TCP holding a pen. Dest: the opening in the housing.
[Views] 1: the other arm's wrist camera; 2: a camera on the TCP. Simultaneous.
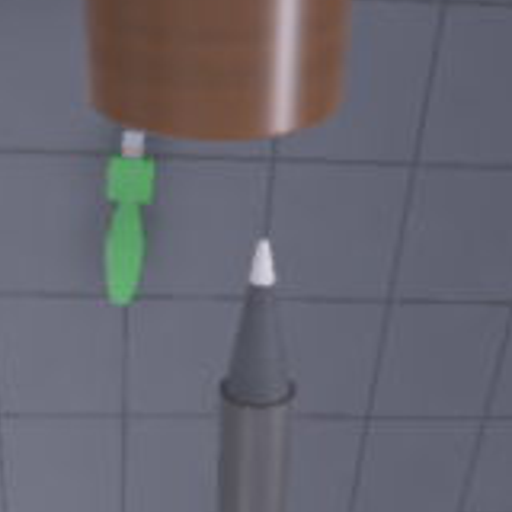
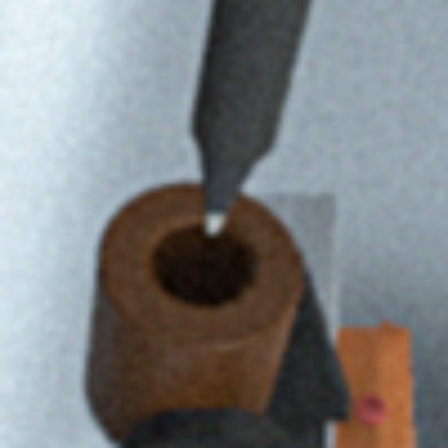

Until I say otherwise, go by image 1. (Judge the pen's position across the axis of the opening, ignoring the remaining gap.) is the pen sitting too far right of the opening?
yes
